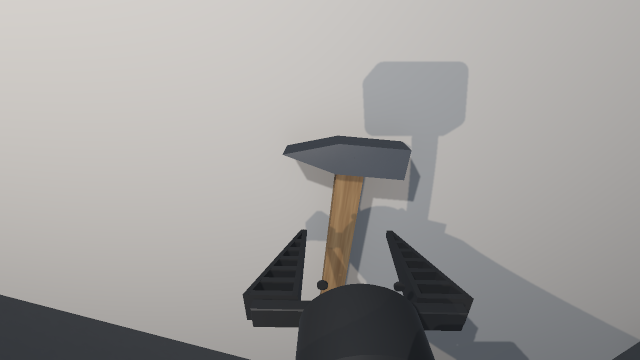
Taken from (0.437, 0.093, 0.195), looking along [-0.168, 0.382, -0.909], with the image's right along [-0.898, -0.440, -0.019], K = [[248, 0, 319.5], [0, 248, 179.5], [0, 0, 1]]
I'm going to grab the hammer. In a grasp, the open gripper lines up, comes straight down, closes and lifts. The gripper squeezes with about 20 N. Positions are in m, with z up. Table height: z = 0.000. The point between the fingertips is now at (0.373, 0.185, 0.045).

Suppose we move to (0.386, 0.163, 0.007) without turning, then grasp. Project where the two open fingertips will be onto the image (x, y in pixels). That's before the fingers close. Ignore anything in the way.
(307, 178) and (377, 179)

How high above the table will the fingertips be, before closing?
0.007 m

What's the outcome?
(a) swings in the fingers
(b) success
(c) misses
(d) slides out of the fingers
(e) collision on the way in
b
